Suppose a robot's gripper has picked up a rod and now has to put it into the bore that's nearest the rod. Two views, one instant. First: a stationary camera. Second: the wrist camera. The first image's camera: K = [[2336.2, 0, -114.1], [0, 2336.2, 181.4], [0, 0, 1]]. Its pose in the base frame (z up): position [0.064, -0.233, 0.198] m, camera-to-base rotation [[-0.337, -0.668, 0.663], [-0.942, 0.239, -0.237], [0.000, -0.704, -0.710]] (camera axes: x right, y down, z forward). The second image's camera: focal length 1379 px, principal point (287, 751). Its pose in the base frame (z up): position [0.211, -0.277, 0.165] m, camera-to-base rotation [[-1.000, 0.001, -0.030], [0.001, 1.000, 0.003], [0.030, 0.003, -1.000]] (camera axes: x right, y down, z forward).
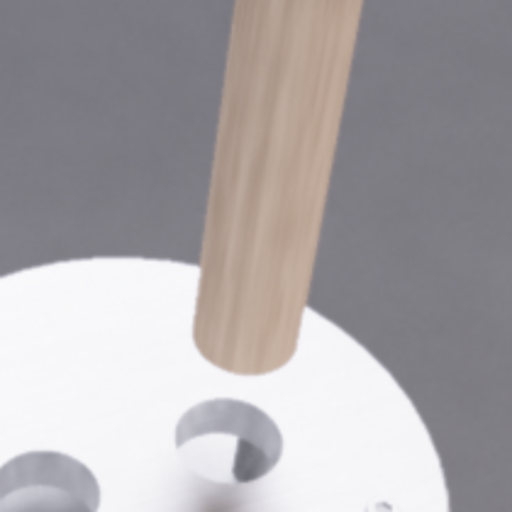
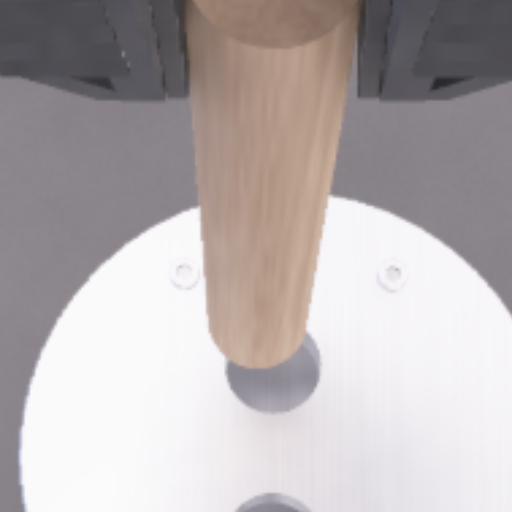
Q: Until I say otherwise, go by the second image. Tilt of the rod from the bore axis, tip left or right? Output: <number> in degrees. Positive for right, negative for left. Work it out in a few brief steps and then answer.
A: Tip at (257, 318)
50 mm back along its center line: (266, 129)
If it were straight, that would be at (262, 124)
The difference has a component of 4.5 px right
At about 12.44 px/mm, that's 4.5 / 12.44 = 0.4 mm
Its upper end leans asin(0.4 / 50) = 0° that way
Answer: 0
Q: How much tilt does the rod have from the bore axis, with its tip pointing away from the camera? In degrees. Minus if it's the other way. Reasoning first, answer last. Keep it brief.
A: If it were straight, the rod would be seen about 17° from end-on
It's seen about 17° from end-on
Its upper end leans 17 - 17 = 0°
Answer: 0
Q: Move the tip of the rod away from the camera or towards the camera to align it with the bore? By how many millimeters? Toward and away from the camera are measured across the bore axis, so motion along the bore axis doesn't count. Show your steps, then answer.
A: The second image: tip at (257, 318), bore at (272, 365)
The first image: tip at (244, 335), bore at (228, 439)
Let g be the gap along the axis, d the offset away from the second image's camera, and s the offset to the right in the second image
s ≈ -2.2 mm
In the second image it looks 5.1 mm out along the axis: 0.27 g + 0.96 d + 0.02 s = 5.1
In the first image it looks 11.6 mm out along the axis: 0.63 g + 0.39 d - 0.67 s = 11.6
Solving: g = 15.4 mm, d = 1.0 mm
Answer: 1.0 mm towards
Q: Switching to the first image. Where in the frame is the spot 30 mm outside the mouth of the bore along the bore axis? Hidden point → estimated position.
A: (258, 260)
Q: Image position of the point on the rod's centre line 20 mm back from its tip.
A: (264, 209)
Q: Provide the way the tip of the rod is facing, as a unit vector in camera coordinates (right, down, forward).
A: [0.01, 0.70, 0.72]
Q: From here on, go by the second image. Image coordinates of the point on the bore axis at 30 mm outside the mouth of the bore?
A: (278, 286)
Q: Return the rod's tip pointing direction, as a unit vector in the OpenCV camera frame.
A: [-0.04, -0.01, 1.00]
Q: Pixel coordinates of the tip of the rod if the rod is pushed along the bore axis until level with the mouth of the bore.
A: (256, 355)
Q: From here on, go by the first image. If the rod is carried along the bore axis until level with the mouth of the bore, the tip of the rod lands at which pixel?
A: (230, 423)
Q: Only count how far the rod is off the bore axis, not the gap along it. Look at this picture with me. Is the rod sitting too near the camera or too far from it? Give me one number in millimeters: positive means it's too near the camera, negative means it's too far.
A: -2.5 mm
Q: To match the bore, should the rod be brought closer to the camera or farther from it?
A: Closer
